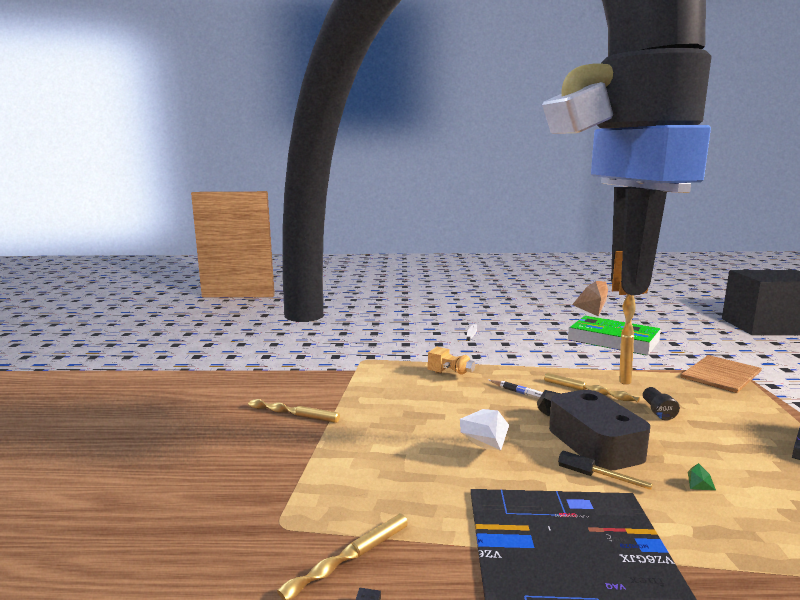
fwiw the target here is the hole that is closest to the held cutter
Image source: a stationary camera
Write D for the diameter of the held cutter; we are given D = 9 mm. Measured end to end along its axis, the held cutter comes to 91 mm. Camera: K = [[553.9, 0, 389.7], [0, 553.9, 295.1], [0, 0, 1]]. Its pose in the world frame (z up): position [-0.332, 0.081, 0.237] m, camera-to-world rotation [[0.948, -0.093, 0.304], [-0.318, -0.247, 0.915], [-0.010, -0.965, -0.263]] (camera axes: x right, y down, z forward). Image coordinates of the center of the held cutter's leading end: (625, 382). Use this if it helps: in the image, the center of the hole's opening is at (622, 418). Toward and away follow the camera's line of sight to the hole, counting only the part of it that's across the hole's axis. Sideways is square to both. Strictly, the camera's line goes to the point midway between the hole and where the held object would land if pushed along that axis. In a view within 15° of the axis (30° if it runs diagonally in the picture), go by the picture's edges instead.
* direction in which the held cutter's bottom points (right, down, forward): [0.09, 0.95, 0.31]
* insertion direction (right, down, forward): [0.01, 0.96, 0.26]
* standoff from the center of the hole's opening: 27.5 mm
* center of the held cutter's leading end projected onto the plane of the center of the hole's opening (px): (621, 414)
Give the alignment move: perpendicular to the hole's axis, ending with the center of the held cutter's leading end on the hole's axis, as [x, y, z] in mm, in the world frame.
[-3.9, -5.2, 0.0]
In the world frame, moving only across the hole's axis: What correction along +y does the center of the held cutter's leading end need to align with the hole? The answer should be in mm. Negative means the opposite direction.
-5.2
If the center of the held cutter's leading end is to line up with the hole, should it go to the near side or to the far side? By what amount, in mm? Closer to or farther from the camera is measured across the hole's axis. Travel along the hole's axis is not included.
near side, 6.5 mm
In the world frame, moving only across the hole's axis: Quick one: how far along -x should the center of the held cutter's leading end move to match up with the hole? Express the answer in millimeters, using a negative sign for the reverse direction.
3.9
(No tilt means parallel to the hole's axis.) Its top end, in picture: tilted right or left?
left
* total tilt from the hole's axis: 5°
